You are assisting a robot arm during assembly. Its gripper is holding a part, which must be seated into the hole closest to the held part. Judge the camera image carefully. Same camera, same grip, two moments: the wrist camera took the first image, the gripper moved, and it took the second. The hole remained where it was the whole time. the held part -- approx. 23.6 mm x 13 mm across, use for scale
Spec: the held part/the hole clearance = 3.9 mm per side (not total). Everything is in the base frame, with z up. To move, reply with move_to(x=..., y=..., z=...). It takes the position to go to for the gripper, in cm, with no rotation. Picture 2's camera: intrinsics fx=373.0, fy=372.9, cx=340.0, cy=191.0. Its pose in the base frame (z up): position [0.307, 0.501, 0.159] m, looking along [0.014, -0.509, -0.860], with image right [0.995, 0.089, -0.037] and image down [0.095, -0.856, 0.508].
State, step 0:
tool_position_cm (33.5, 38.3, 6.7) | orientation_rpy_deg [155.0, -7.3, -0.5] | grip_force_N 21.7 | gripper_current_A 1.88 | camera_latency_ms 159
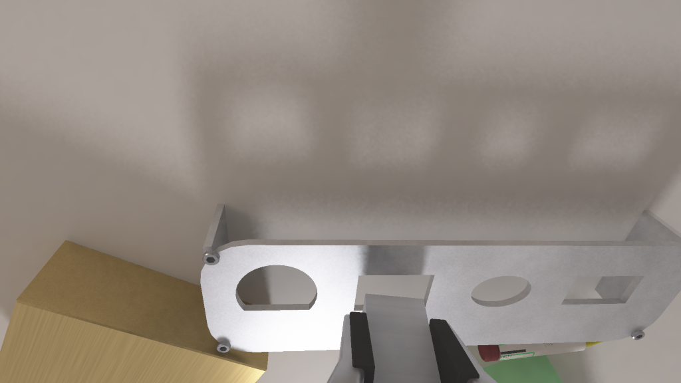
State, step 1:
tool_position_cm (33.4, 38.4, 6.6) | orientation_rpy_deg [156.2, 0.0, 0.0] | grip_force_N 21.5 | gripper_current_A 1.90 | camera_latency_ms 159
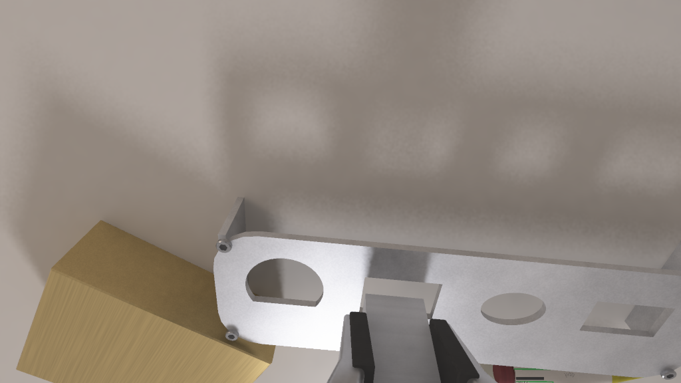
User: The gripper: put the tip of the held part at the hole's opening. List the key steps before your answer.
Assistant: Now at (33.4, 38.4, 6.6)
Move by (0.3, 0.2, -0.2)
x: 33.4 + 0.3 = 33.7
y: 38.4 + 0.2 = 38.6
z: 6.6 - 0.2 = 6.4
Final answer: move_to(x=33.7, y=38.6, z=6.4)

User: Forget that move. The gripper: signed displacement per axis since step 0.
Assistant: (-0.1, 0.1, -0.1)
